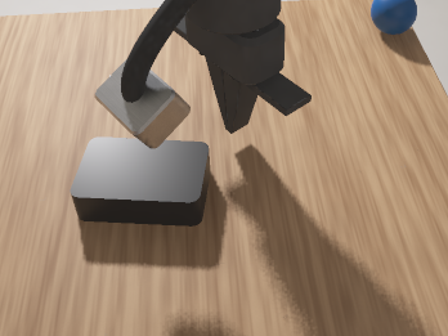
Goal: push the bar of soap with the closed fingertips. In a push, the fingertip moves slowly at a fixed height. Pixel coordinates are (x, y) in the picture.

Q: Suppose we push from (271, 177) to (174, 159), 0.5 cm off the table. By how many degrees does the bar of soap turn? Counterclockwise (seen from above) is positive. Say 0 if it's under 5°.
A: 29

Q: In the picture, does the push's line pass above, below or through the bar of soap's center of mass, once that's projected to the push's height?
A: Above it

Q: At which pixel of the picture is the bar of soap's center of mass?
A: (144, 180)

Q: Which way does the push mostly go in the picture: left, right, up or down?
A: left
